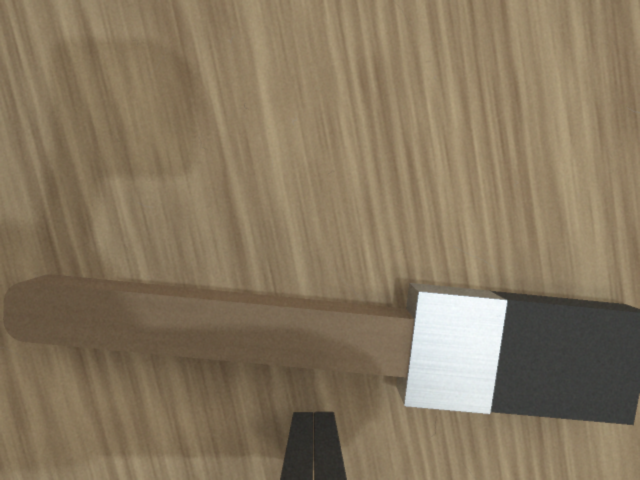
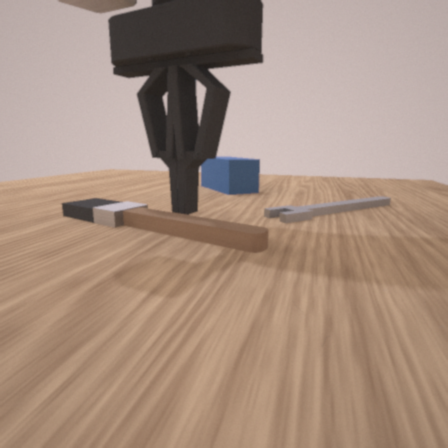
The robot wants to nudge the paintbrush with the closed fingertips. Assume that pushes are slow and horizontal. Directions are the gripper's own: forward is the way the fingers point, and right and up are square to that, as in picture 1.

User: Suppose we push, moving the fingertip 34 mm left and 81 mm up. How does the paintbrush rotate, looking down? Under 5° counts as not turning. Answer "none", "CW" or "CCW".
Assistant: CW
